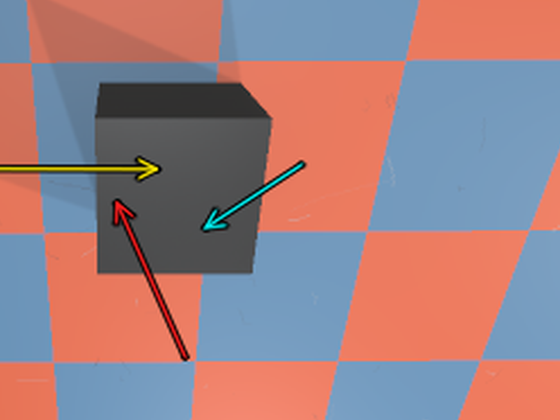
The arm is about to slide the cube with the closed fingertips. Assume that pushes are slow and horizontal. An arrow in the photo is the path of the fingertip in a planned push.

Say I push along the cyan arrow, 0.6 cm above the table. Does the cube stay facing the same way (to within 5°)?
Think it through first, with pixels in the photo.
The push goes from (302, 164) to (205, 227).
In the photo, it goes mostly left.
The center of mass is at (172, 174). Projected to the push's height, it's at (168, 158).
The push's line passes below the center of mass.
Pushing left, below the center of mass, turns it clockwise.
Answer: No.
